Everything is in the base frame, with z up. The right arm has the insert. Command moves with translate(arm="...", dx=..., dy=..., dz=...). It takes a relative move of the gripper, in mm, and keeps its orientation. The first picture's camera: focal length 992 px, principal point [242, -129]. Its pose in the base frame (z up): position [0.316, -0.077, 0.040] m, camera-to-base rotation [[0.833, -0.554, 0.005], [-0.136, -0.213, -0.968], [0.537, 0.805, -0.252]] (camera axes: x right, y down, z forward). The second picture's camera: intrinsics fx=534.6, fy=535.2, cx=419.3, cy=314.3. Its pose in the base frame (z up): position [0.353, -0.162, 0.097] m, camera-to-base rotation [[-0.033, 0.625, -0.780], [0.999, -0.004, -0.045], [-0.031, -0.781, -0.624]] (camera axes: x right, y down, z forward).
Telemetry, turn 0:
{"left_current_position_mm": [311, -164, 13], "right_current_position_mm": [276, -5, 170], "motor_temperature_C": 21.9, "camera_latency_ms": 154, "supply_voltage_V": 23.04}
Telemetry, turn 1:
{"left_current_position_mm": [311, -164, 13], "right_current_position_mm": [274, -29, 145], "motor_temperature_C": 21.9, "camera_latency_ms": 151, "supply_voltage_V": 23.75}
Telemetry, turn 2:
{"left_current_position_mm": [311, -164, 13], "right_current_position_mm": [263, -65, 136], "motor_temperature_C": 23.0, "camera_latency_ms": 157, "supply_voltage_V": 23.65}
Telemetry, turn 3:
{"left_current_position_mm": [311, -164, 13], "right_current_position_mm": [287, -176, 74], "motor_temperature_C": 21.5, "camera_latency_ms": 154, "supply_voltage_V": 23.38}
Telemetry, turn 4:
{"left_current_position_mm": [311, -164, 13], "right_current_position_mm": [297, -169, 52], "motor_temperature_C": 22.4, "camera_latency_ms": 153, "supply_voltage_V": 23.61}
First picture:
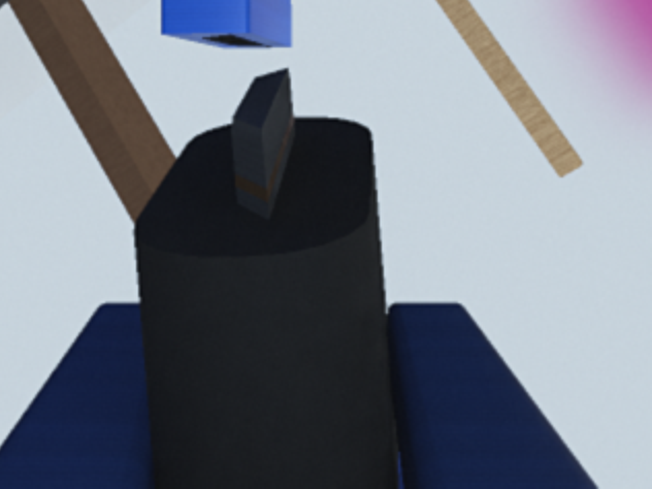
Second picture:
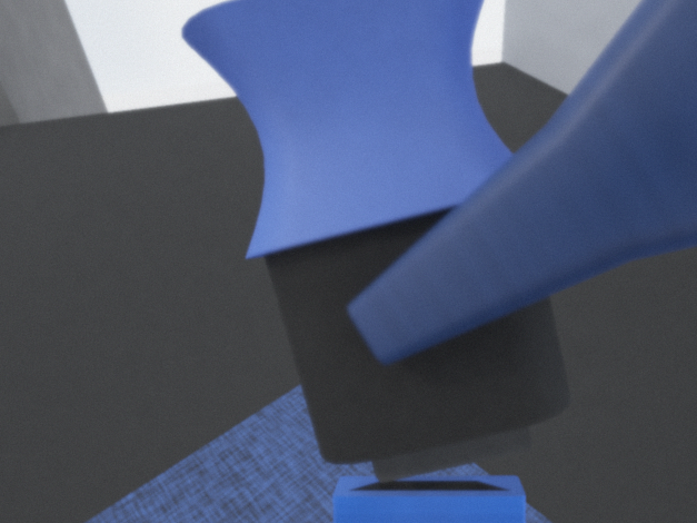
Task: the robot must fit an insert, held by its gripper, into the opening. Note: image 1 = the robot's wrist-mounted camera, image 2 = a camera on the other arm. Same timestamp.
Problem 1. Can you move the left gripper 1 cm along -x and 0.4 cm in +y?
translate(arm="left", dx=-10, dy=4, dz=0)

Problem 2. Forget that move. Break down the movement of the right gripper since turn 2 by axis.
[34, -104, -84]

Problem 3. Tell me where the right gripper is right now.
[297, -169, 52]
